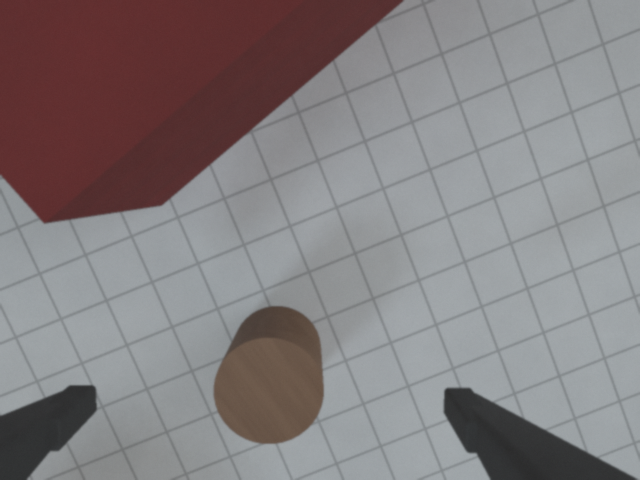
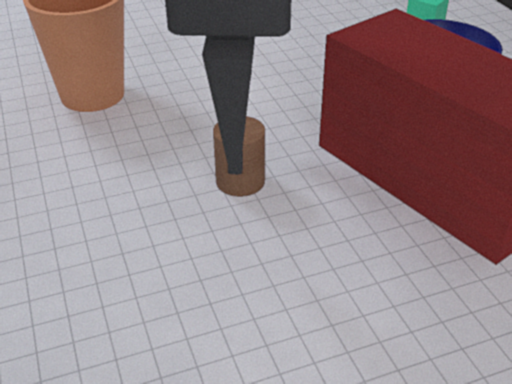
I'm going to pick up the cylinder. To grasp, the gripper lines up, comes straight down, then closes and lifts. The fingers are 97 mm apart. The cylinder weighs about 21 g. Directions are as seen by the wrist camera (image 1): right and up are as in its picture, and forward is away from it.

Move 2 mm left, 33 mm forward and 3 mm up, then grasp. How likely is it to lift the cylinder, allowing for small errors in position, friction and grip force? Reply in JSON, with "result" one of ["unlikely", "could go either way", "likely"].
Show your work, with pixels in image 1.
Open fingertips: (133, 361) and (416, 364)
Their height above the table: 17 mm
Way in: clear.
The fingers overlap it by 24 mm from their tips.
Width at the pads: 32 mm
Once gripped, the pads press on it head-on.
Weight: about 21 g
Center of mass: (273, 367), 1 mm horizontally from the middle of where it's gripped
The pads can hold that.
Answer: {"result": "likely"}
